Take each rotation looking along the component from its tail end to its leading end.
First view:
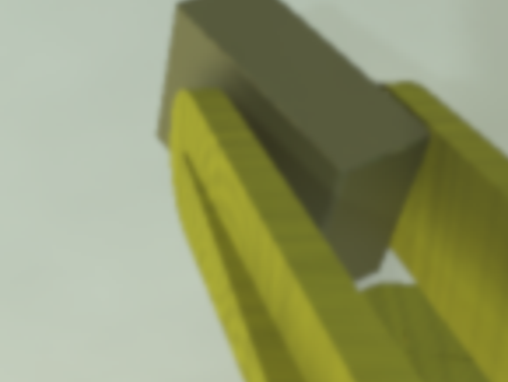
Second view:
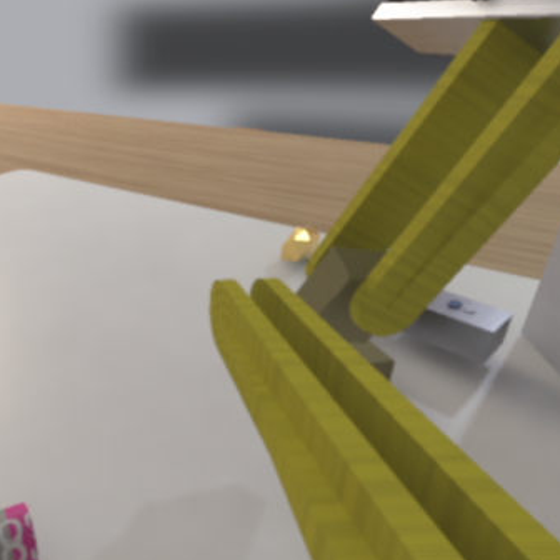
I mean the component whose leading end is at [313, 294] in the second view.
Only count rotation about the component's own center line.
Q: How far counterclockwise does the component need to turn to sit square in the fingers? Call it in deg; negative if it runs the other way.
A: -23

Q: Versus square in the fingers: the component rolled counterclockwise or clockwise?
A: Counterclockwise
